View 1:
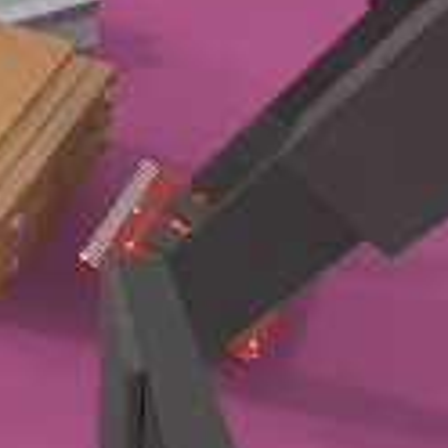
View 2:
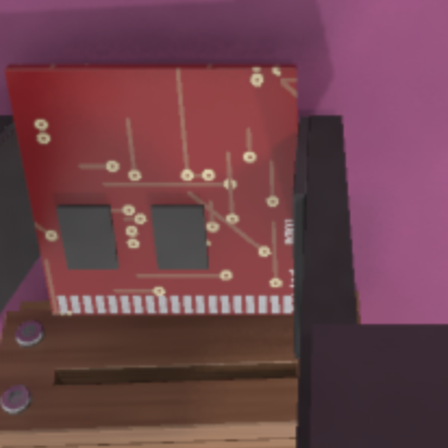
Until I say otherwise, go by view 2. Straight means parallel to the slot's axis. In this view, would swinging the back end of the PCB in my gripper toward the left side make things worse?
No
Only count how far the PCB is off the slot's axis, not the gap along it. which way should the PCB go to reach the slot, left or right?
left
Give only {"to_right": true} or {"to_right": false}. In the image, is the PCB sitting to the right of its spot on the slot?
{"to_right": true}
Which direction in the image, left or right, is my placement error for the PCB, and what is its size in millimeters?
Right, 2.5 mm
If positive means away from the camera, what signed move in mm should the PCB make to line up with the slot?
-3.1 mm
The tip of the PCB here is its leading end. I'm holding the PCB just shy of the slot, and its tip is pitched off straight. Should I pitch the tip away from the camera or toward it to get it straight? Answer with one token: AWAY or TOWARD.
AWAY
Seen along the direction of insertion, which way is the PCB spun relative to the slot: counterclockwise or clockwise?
It's spun clockwise.
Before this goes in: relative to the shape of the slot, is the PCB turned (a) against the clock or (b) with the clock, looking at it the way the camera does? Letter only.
b
